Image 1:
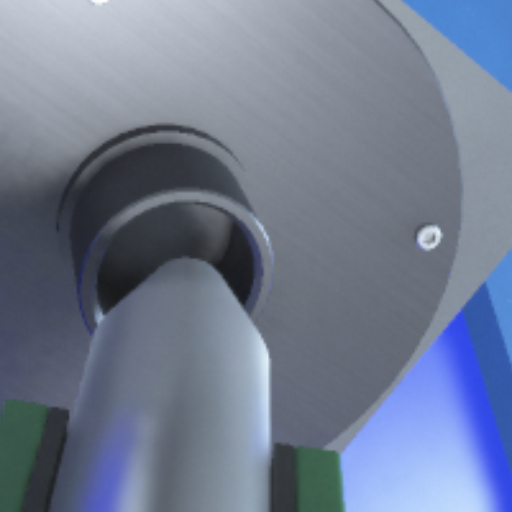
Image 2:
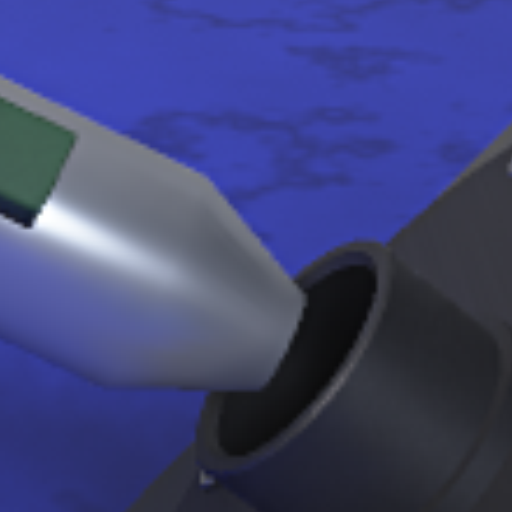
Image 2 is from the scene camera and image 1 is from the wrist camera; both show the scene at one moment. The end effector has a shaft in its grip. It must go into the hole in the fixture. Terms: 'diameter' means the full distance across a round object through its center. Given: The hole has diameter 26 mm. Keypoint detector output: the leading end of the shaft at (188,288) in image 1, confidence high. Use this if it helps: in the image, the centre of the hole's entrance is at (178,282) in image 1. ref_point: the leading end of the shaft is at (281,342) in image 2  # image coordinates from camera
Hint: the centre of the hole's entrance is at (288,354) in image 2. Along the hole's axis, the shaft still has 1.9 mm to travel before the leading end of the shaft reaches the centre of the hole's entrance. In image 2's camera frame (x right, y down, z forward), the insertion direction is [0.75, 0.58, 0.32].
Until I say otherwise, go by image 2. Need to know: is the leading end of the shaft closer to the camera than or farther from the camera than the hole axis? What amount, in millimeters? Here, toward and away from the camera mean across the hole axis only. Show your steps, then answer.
Image 2: leading end at (281,342), hole at (288,354)
Image 1: leading end at (188,288), hole at (178,282)
Let g be the gap along the axis, d the offset away from image 2's camera, and s the offset downward in image 2
s ≈ -0.5 mm
In image 2 it looks 1.4 mm out along the axis: 0.93 g + 0.37 d = 1.4
In image 1 it looks 1.2 mm across the axis (right is positive): -0.78 d - 0.63 s = 1.2
Solving: g = 2.0 mm, d = -1.1 mm
Final answer: Closer, 1.1 mm

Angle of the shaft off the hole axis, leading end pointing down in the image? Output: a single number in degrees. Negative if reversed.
-12

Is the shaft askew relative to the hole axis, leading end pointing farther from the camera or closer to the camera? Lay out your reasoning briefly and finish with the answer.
If it were straight, the shaft would be seen about 69° from end-on
It's seen about 82° from end-on
Its tail end leans 82 - 69 = 13° farther from the camera, so its leading end points closer to the camera
Final answer: Closer

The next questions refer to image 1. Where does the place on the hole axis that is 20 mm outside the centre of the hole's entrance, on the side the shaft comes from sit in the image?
(206,366)

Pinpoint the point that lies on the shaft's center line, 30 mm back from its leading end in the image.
(167,453)

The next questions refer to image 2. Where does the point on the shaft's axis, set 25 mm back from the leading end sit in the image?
(76,244)

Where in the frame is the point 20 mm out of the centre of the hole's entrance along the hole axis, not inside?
(152,247)

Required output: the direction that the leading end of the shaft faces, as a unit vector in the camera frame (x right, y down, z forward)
[0.90, 0.43, 0.09]

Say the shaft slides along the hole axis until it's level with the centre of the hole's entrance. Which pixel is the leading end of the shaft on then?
(294,353)

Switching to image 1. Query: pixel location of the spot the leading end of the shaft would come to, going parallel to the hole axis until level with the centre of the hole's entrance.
(185,281)

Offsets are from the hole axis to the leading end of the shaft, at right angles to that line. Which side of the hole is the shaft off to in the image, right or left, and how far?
Right, 1.2 mm

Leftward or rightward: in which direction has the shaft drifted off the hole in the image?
Rightward
